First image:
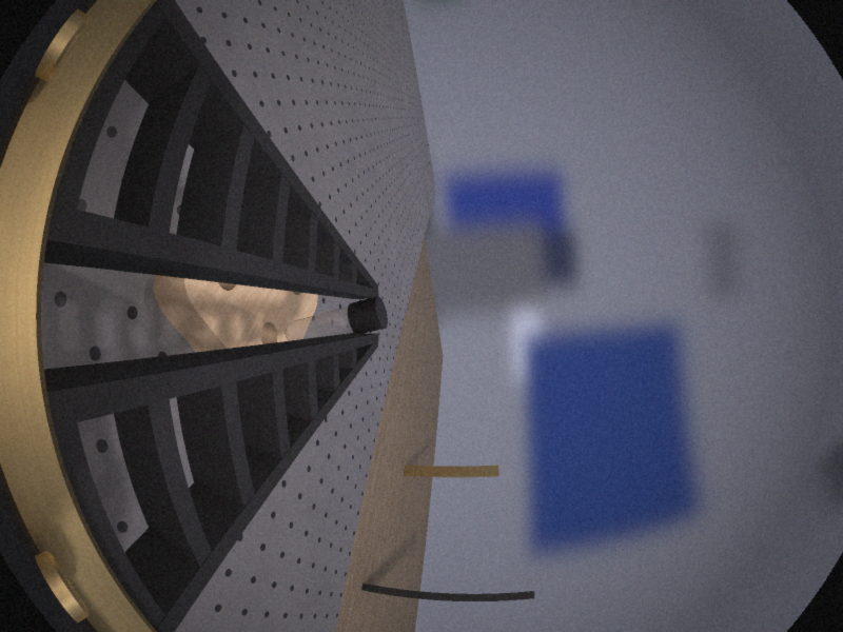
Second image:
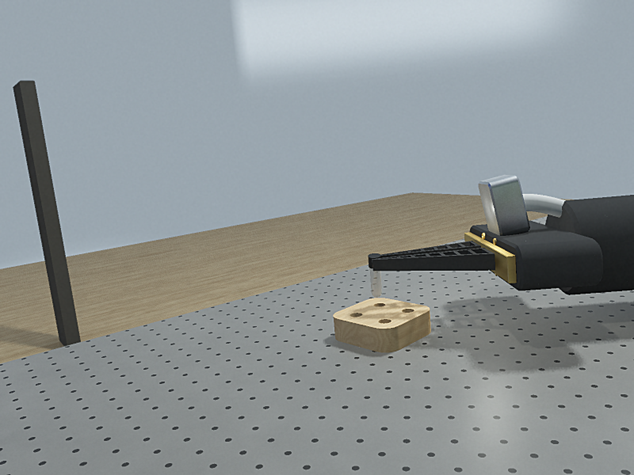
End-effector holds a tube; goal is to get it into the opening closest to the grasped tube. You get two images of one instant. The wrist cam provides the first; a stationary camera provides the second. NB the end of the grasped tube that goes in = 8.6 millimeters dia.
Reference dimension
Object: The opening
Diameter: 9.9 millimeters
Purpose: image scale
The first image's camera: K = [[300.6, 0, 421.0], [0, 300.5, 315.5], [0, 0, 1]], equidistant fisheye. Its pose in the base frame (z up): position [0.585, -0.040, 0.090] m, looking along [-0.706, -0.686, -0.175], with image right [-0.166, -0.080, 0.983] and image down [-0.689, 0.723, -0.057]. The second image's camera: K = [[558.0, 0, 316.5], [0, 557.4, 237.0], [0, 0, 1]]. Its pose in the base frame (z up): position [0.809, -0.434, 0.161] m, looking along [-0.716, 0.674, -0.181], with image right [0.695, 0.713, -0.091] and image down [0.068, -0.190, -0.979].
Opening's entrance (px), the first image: [269, 335]
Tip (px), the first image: [287, 335]
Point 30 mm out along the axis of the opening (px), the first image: [342, 333]
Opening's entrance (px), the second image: [379, 304]
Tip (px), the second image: [376, 296]
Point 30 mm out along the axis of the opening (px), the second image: [376, 269]
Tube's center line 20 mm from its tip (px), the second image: [375, 274]
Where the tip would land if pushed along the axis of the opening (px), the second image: [377, 305]
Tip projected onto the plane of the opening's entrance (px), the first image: [272, 335]

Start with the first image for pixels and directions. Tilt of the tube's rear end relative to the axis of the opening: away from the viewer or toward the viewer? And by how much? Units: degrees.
0.5° toward

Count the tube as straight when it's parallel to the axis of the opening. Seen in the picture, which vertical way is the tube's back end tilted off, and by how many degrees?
Up, 9.2°

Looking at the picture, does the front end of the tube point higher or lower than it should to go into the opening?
lower

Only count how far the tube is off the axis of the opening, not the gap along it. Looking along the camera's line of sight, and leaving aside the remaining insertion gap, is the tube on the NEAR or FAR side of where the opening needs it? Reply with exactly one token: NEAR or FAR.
FAR
